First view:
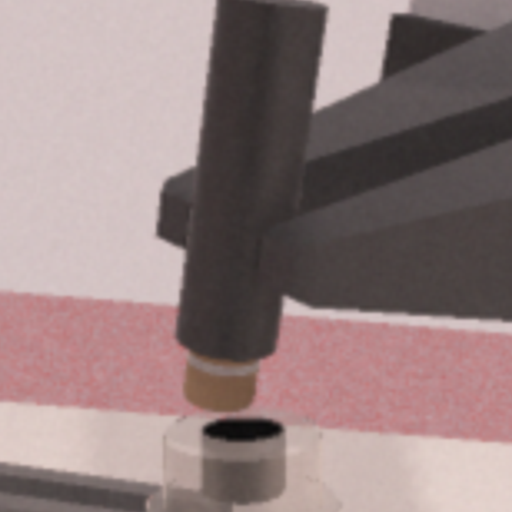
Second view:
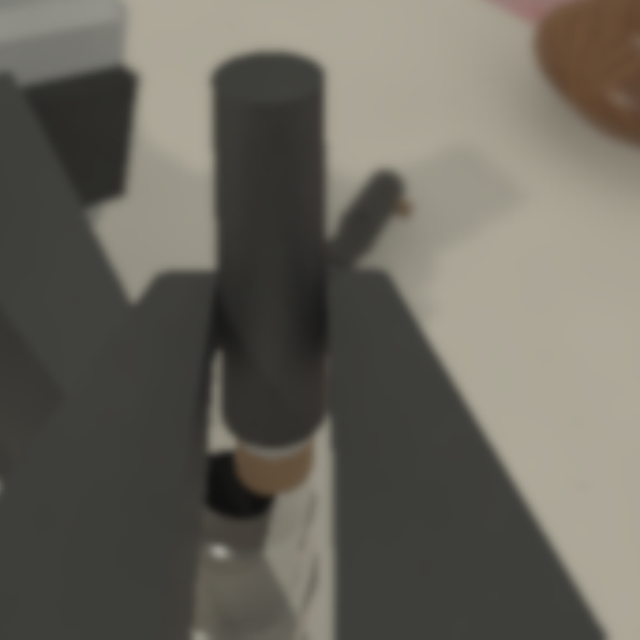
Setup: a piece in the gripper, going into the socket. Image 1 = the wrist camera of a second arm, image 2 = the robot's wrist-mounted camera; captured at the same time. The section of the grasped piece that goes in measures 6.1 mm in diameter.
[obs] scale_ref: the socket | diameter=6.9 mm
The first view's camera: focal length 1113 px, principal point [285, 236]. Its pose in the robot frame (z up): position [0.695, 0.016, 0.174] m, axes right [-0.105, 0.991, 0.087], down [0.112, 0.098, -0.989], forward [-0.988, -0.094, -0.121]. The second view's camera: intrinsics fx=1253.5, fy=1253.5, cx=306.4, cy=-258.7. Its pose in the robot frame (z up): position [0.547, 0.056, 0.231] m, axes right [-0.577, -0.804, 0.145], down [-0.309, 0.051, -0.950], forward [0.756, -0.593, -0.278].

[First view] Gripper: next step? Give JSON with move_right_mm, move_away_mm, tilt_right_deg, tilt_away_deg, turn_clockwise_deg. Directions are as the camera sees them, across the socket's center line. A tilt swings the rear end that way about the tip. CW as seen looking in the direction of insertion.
{"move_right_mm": 2.0, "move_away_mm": -2.0, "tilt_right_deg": -8, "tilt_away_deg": 9, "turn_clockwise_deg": 0}
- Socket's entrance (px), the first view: [243, 428]
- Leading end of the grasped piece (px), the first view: [218, 397]
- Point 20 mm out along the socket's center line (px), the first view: [241, 187]
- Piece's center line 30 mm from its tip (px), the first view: [267, 40]
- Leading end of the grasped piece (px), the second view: [275, 465]
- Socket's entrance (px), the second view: [234, 483]
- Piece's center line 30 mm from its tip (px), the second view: [268, 115]
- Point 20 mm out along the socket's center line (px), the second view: [284, 263]
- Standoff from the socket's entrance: 2.2 mm
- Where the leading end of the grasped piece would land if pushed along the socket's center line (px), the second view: [270, 488]
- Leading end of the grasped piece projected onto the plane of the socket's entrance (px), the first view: [218, 422]
